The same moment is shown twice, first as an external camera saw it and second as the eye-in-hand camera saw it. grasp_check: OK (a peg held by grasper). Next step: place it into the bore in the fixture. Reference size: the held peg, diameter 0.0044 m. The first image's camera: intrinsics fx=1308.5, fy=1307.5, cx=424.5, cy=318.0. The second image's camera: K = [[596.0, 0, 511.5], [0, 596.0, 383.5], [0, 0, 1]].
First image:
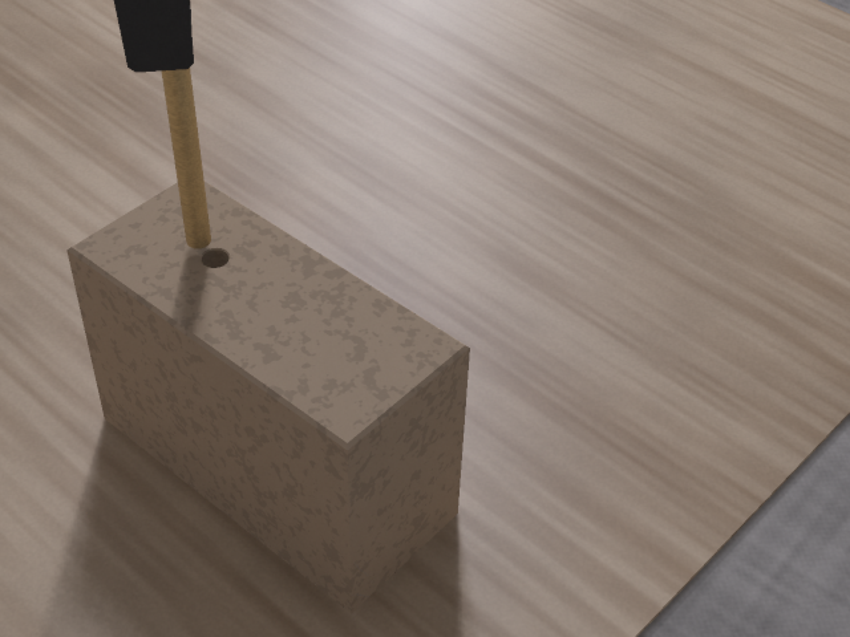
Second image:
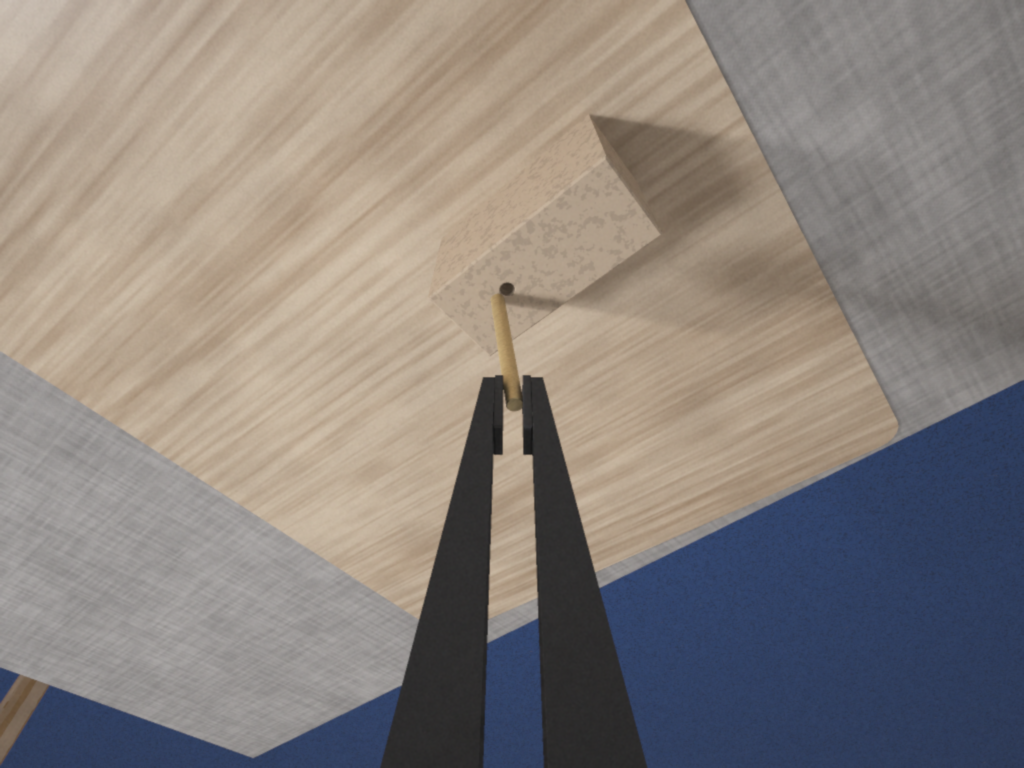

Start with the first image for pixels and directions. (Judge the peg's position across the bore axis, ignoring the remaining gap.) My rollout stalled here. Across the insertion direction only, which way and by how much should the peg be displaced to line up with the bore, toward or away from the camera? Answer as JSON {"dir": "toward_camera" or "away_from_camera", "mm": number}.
{"dir": "toward_camera", "mm": 3.2}
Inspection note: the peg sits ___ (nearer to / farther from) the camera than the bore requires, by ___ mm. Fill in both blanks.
Farther from, 3.2 mm
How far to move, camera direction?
3.2 mm toward the camera.
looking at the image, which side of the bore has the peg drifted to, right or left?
left
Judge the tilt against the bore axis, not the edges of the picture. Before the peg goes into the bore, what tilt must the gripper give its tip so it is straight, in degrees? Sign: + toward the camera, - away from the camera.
+6°
